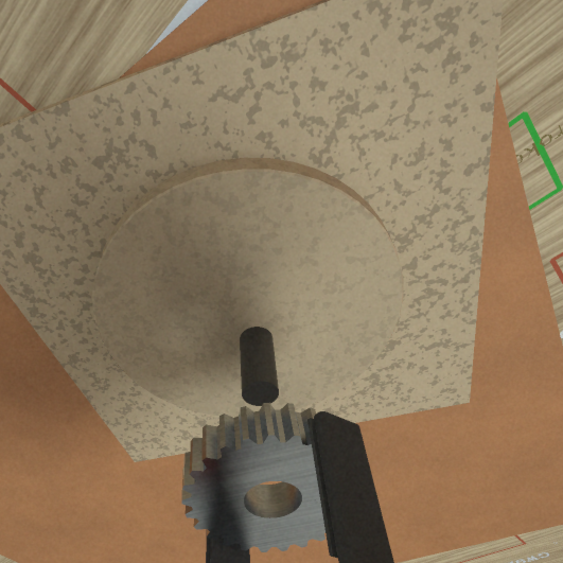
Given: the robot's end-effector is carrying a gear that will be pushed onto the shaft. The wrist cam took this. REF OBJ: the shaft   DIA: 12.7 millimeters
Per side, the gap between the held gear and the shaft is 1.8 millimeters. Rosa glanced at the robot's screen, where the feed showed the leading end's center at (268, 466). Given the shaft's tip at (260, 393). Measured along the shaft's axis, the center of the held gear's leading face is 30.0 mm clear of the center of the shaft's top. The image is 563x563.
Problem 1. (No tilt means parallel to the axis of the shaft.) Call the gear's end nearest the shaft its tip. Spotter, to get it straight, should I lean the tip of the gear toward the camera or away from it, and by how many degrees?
Toward the camera, 8°
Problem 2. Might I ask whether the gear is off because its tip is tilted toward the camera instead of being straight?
No
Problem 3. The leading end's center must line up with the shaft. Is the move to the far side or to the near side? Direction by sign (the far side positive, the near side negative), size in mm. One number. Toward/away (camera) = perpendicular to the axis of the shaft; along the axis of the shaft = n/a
0.7
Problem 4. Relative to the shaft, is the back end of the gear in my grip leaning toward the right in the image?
Yes
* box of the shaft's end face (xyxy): [241, 381, 278, 406]
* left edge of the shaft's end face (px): (241, 395)
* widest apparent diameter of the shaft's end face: 37 px
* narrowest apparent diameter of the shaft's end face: 25 px
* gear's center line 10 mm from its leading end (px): (272, 494)
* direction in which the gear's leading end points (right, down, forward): [0.00, -0.61, 0.79]
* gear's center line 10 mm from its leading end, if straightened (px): (270, 496)
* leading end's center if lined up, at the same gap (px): (266, 468)
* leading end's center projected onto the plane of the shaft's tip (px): (262, 392)
